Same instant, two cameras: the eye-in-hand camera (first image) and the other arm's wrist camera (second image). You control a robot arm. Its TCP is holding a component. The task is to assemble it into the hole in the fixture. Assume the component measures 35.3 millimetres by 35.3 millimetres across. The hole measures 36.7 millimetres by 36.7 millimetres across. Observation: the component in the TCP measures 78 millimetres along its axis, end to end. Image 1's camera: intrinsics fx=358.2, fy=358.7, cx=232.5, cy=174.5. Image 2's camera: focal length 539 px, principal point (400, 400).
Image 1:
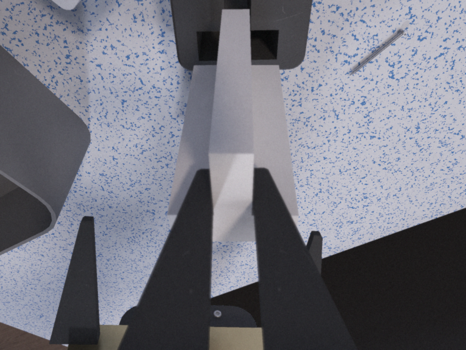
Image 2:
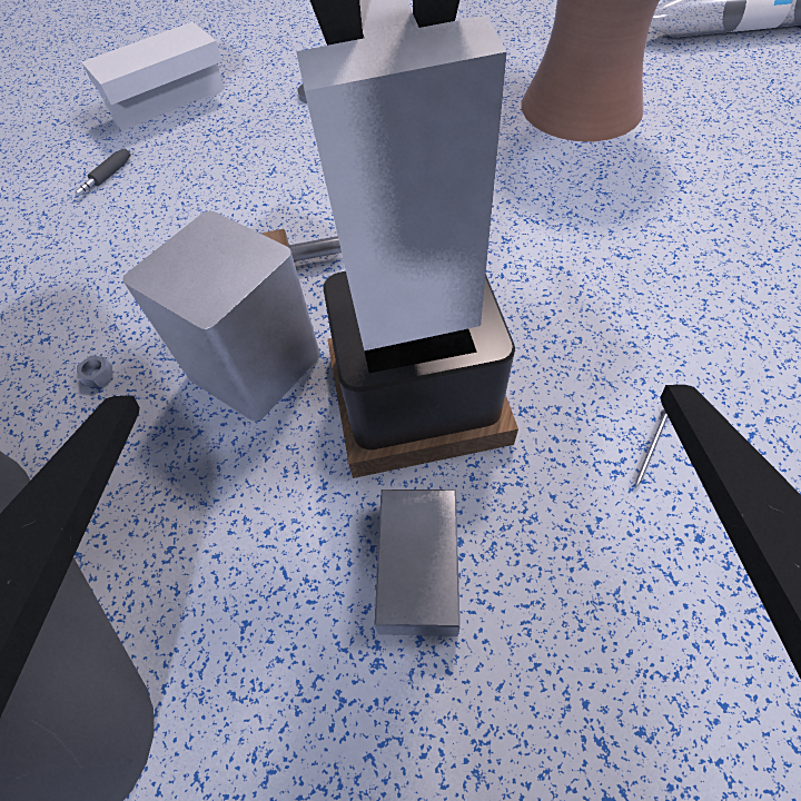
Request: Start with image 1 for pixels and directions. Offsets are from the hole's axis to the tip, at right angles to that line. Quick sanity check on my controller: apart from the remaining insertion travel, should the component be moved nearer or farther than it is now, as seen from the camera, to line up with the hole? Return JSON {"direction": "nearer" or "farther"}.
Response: {"direction": "nearer"}

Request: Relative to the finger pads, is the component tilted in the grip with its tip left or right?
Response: right

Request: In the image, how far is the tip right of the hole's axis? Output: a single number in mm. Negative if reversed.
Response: -1

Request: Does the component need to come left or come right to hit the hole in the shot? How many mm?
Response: Right, 1 mm

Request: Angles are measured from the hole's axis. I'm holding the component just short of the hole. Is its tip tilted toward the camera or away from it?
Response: Toward the camera.

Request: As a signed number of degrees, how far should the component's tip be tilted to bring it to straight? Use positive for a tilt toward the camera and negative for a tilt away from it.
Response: -2°
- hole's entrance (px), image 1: (237, 20)
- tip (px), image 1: (236, 53)
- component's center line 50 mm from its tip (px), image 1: (234, 134)
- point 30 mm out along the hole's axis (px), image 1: (239, 51)
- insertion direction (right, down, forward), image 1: [-0.01, -0.70, 0.72]
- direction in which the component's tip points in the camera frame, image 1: [0.02, -0.73, 0.68]
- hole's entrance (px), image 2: (411, 321)
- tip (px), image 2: (410, 293)
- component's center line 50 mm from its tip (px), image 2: (397, 150)
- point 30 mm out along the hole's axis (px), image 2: (408, 256)
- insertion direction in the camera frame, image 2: [0.05, 0.53, 0.85]
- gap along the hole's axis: 20 mm
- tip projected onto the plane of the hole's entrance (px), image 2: (411, 334)
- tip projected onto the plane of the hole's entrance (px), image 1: (235, 33)

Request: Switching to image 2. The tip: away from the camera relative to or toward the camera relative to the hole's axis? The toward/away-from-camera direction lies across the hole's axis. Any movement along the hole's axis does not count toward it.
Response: toward
